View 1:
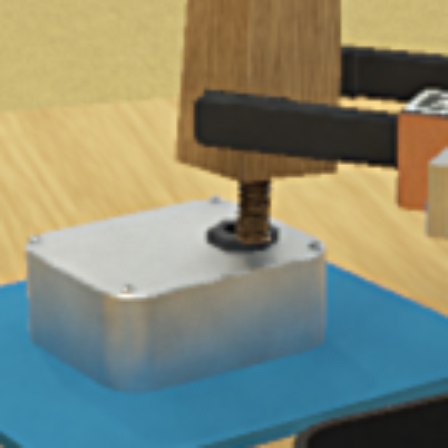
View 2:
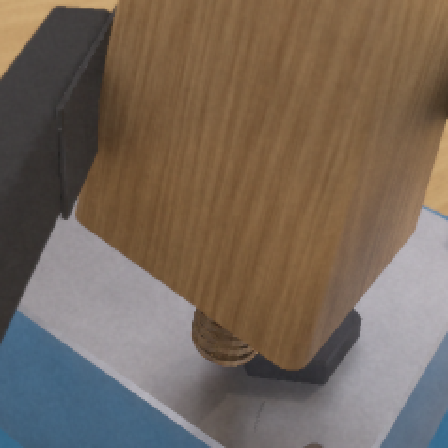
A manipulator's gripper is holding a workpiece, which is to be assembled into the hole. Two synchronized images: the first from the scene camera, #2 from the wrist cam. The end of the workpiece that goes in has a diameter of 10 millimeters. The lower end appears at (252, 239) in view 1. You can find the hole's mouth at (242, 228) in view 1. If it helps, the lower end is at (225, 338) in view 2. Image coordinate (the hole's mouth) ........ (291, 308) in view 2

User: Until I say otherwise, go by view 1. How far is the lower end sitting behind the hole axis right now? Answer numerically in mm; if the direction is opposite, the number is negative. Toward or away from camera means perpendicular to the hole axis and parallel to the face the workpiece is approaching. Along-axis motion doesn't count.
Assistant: -11.3

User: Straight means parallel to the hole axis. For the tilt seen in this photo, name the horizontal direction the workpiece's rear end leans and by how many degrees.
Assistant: Right, 3°

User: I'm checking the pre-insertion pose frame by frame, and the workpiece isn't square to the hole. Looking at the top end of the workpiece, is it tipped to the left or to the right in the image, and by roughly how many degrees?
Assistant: To the right, about 3°

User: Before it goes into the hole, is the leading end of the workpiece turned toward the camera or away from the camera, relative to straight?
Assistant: toward

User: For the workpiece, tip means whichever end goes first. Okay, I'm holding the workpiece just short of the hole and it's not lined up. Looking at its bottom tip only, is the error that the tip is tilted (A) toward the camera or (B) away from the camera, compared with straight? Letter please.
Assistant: A
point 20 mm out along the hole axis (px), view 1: (242, 160)
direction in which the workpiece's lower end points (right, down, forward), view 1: [-0.03, 0.96, 0.30]
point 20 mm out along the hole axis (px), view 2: (305, 195)
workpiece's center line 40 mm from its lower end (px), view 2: (286, 89)
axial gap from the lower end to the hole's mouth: 0.7 mm
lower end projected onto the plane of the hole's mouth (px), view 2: (225, 341)
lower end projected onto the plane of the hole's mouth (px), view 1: (252, 241)

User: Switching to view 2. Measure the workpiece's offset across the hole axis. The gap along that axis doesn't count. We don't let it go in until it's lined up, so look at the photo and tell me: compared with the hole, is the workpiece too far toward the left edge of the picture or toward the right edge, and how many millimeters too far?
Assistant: Toward the left edge, 8.9 mm

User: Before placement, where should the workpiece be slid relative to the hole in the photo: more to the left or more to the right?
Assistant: It should be slid more to the right.
